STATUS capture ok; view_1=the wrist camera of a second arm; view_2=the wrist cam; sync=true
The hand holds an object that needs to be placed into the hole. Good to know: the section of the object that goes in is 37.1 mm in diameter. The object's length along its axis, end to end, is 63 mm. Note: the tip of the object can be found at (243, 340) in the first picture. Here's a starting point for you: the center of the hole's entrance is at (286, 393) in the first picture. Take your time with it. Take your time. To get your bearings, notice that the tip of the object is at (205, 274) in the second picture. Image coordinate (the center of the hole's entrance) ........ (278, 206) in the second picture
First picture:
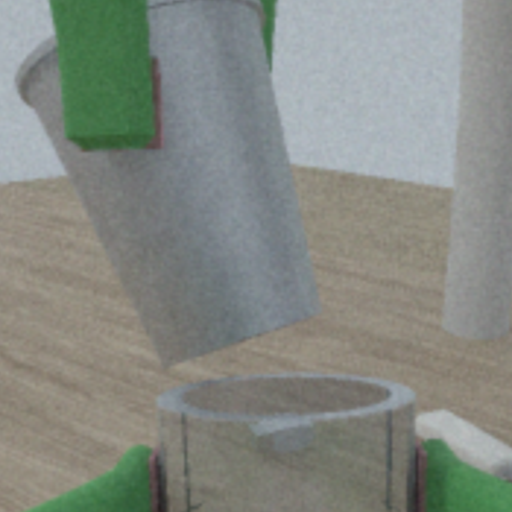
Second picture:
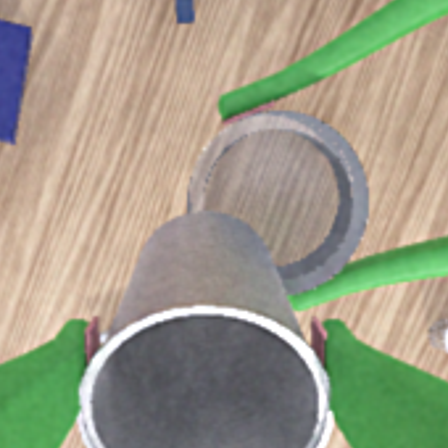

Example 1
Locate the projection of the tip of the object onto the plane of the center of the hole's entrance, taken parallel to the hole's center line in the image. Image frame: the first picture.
(244, 374)

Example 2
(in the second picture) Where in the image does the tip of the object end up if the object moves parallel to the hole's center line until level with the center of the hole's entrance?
(205, 269)

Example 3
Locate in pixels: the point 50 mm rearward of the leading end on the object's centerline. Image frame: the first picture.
(163, 113)

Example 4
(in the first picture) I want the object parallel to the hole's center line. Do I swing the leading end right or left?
left

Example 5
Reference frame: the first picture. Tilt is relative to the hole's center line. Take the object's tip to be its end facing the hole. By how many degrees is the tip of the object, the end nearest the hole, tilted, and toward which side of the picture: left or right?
17.7° to the right

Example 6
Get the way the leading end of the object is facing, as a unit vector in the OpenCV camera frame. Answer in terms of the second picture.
[-0.02, -0.57, 0.82]

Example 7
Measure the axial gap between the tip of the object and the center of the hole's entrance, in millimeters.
7.5 mm

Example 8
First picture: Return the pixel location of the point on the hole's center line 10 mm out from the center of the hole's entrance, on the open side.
(285, 342)

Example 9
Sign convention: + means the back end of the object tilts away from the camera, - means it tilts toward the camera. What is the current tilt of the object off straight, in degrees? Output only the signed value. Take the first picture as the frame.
+7.5

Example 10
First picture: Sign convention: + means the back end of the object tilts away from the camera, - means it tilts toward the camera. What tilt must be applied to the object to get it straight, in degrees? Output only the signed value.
-7.5

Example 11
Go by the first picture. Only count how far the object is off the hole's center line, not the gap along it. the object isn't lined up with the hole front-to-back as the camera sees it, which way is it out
back, away from the camera

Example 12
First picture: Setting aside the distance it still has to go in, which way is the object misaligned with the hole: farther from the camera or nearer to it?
Farther

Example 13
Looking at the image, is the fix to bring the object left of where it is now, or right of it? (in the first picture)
The fix is to bring it right.

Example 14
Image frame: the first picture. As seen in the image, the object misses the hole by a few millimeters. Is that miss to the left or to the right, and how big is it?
To the left, 8.7 mm
